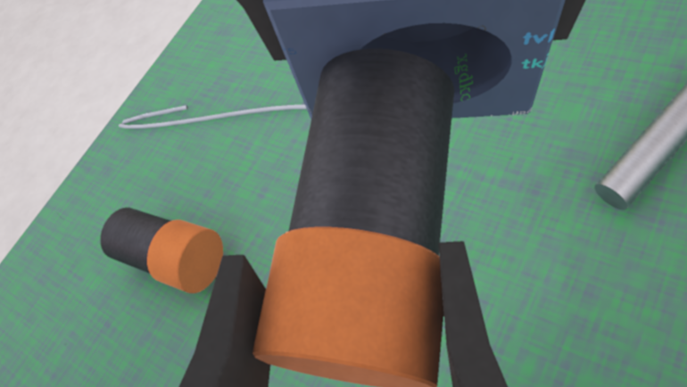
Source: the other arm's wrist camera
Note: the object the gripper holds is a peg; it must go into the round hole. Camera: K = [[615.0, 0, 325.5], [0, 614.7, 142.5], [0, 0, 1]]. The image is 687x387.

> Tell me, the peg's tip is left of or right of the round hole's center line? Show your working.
Tip at (386, 87), round hole at (429, 69)
Gap along the axis ≈ 2.5 mm
Pushed straight in, it lands at (386, 77)
Its miss has a component of 43.7 px left
Scale that way ≈ 4.95 px/mm
Offset = 43.7 / 4.95 = 8.8 mm
Answer: left

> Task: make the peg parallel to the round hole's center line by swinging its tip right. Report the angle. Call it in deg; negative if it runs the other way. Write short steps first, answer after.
Tip at (386, 87)
50 mm back along its center line: (348, 337)
If it were straight, that would be at (393, 342)
The difference has a component of 43.9 px left
At about 5.85 px/mm, that's 43.9 / 5.85 = 7.5 mm
Its rear end leans asin(7.5 / 50) = 9° that way, so its tip points right
Answer: -9

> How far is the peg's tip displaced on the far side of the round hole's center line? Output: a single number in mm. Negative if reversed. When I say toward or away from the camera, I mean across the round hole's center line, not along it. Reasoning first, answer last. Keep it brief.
Tip at (386, 87), round hole at (429, 69)
Gap along the axis ≈ 2.5 mm
Pushed straight in, it lands at (386, 77)
Its miss has a component of 4.8 px farther from the camera
Scale that way ≈ 2.52 px/mm
Offset = 4.8 / 2.52 = 1.9 mm
Answer: 1.9

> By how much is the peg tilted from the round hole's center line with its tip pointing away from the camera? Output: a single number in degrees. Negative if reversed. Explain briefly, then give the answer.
If it were straight, the peg would be seen about 60° from end-on
It's seen about 59° from end-on
Its rear end leans 60 - 59 = 1° closer to the camera, so its tip points farther from the camera
Answer: 1

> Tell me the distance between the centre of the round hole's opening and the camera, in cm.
12.7 cm

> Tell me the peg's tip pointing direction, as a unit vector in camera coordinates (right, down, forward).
[0.17, -0.89, 0.42]
